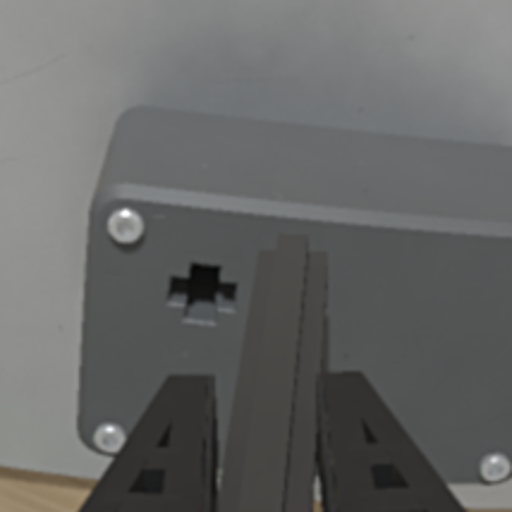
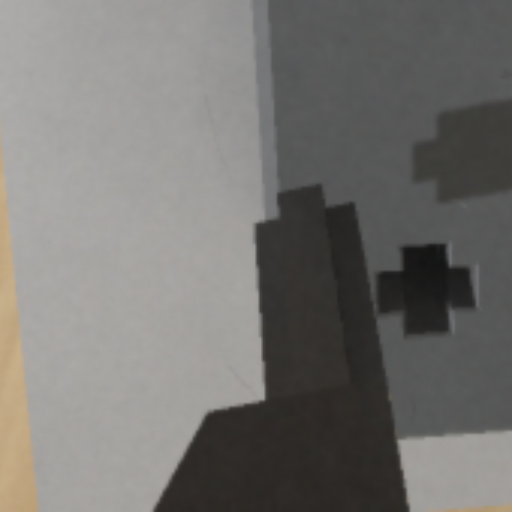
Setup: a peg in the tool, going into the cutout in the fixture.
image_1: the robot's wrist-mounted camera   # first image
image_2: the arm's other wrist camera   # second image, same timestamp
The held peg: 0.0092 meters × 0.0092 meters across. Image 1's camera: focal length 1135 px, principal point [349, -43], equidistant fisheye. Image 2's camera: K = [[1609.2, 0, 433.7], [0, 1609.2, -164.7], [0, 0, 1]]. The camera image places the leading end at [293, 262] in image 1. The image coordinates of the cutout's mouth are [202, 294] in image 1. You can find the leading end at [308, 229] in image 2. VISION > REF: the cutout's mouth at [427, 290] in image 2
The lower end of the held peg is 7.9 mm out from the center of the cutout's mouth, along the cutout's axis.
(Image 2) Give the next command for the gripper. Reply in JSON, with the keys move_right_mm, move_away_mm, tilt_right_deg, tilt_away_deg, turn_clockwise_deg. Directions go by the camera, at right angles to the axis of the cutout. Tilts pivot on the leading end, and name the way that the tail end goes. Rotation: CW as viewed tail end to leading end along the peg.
{"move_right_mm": 10.6, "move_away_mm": 11.8, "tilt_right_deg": -3, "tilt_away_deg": -5, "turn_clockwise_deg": 8}
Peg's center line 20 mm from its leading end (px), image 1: [283, 349]
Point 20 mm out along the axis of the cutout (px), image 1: [196, 372]
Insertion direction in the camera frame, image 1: [-0.08, -0.23, 0.97]
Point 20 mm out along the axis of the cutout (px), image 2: [445, 409]
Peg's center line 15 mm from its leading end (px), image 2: [320, 329]
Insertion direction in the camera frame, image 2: [-0.08, -0.23, 0.97]
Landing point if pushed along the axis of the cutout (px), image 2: [307, 190]
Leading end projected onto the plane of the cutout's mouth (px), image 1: [291, 235]

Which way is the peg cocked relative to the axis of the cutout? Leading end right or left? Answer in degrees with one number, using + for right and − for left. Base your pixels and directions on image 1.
5

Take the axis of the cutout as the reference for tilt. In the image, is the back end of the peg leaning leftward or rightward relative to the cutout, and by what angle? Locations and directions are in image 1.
Leftward, 5°
